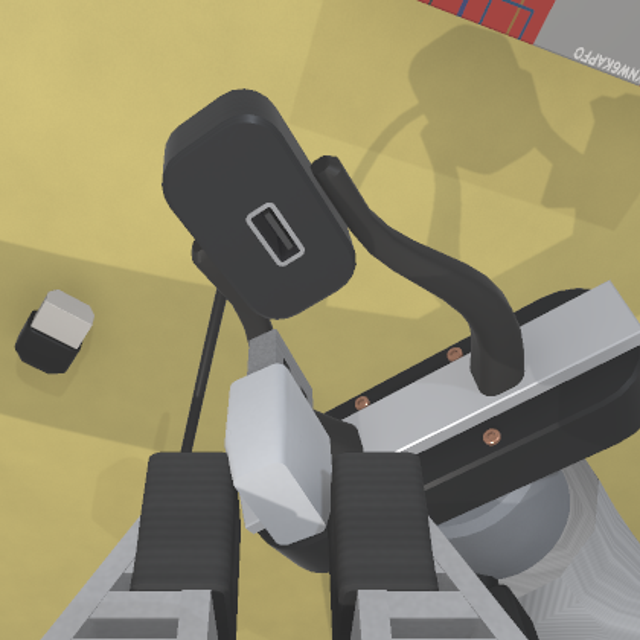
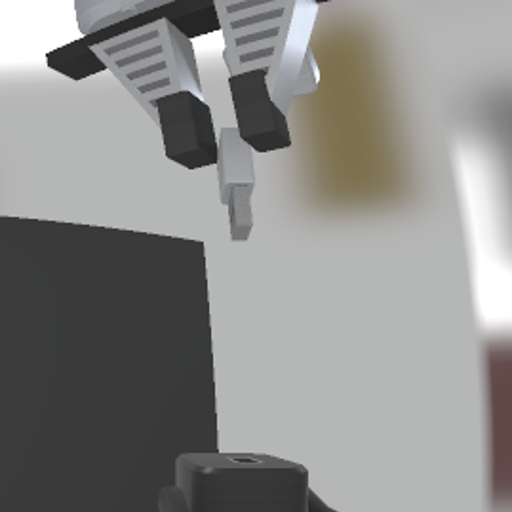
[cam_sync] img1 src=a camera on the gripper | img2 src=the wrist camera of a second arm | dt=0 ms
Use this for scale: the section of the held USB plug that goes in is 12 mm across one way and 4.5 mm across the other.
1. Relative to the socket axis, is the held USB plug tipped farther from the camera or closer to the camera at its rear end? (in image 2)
Farther
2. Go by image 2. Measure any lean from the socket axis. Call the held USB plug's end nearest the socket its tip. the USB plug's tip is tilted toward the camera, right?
yes
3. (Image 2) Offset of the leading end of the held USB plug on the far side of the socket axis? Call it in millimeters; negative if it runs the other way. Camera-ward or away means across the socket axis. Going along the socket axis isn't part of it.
10.7
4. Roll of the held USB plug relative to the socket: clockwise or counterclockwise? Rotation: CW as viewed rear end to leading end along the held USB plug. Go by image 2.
Clockwise
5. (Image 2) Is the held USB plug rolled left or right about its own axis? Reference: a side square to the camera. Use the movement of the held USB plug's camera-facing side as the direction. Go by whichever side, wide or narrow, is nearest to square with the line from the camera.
Right
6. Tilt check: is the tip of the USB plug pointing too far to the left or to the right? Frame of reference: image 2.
right
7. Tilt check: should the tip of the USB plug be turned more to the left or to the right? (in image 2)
left
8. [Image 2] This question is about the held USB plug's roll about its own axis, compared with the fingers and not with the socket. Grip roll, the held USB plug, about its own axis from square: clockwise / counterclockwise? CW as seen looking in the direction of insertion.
Counterclockwise
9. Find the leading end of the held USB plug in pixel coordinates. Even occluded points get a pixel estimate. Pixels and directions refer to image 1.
x=281, y=365
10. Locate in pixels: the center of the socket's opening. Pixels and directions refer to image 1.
x=275, y=235
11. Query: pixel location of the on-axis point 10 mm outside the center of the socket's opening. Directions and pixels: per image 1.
x=279, y=258
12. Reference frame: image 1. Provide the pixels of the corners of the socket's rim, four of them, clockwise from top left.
x=249, y=218, x=269, y=206, x=300, y=251, x=281, y=263
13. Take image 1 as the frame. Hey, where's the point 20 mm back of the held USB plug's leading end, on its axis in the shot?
x=281, y=449
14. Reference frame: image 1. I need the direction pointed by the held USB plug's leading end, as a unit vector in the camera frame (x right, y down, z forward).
[0.00, -0.63, 0.77]
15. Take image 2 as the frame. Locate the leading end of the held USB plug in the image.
x=241, y=233
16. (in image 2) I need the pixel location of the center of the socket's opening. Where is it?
x=244, y=460
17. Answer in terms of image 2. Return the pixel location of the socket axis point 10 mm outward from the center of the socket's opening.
x=244, y=420
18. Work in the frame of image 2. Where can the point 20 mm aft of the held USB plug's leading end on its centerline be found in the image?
x=234, y=169
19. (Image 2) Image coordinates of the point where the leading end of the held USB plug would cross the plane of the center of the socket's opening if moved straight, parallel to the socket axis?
x=244, y=456
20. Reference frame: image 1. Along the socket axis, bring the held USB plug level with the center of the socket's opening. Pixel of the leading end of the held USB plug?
x=258, y=190
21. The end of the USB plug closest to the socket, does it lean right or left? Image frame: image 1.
It leans right.
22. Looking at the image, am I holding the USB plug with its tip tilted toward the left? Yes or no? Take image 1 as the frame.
No
